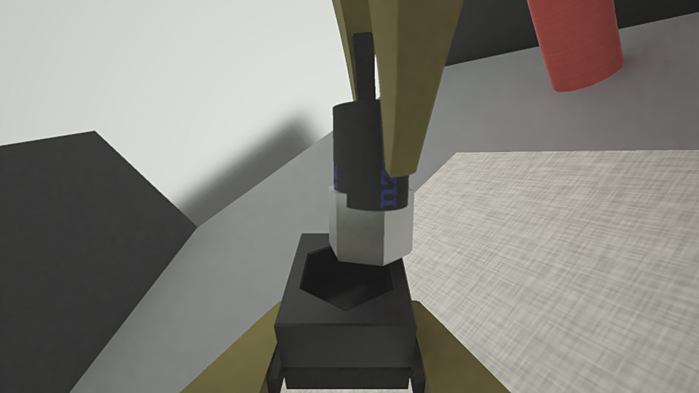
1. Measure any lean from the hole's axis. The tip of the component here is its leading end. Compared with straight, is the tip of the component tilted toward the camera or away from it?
The tip is tilted 17° toward the camera.
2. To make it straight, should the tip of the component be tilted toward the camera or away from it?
The tip should be tilted 17° away from the camera.
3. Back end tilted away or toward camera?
away
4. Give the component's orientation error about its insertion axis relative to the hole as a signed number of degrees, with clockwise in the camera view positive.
-15°
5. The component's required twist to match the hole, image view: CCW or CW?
CW
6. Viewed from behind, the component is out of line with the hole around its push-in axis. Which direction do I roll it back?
Clockwise
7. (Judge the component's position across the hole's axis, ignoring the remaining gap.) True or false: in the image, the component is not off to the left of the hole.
True
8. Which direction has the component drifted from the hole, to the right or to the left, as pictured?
It has drifted to the right.
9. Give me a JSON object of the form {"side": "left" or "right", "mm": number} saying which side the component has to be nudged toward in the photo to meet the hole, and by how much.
{"side": "left", "mm": 5.3}
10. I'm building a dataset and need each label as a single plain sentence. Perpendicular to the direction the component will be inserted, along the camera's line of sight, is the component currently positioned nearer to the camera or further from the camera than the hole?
It is positioned further from the camera.
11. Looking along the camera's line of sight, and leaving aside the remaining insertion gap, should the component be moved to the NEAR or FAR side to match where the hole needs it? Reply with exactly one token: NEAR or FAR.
NEAR
